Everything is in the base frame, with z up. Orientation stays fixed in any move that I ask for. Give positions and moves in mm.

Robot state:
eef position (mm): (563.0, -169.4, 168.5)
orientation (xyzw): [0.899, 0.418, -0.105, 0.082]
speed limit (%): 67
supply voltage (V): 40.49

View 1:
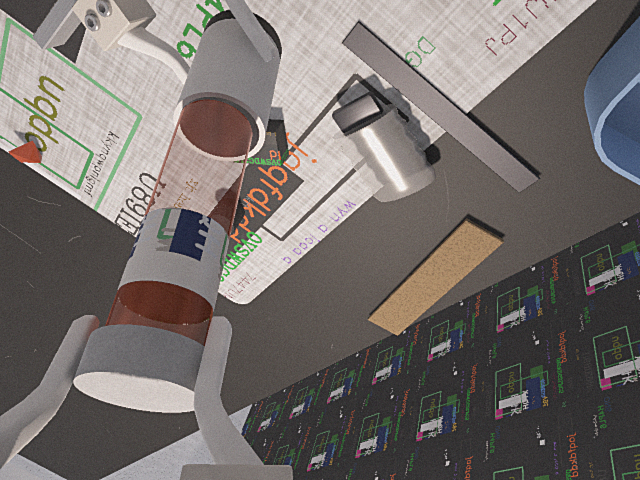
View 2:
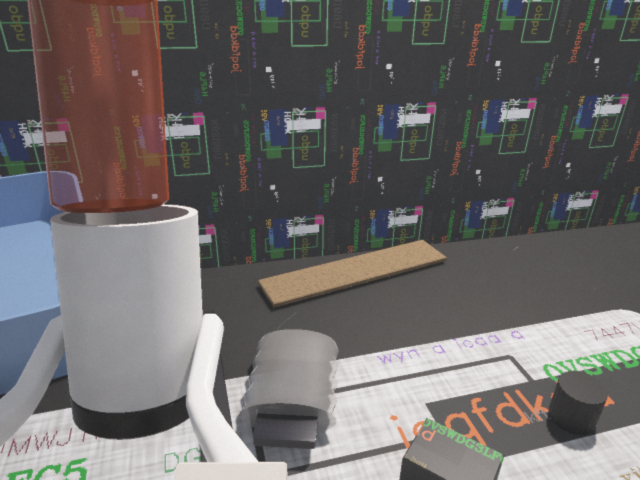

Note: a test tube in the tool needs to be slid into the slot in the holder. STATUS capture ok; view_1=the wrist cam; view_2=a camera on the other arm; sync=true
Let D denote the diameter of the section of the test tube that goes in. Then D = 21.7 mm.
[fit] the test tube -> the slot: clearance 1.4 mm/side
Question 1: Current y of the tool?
-169.4
